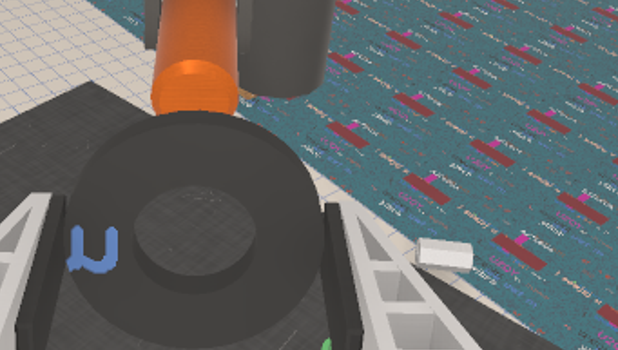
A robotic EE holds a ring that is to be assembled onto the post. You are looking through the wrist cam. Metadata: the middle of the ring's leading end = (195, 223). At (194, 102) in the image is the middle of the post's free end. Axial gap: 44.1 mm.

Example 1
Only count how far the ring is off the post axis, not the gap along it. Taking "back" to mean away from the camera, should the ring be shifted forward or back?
back
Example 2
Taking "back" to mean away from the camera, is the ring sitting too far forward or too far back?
too far forward
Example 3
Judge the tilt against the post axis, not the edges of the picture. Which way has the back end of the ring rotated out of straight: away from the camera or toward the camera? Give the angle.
Toward the camera, 7°
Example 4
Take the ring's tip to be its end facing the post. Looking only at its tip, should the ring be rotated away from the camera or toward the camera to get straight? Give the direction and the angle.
Toward the camera, 7°
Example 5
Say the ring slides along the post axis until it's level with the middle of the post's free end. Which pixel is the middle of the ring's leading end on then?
(201, 81)
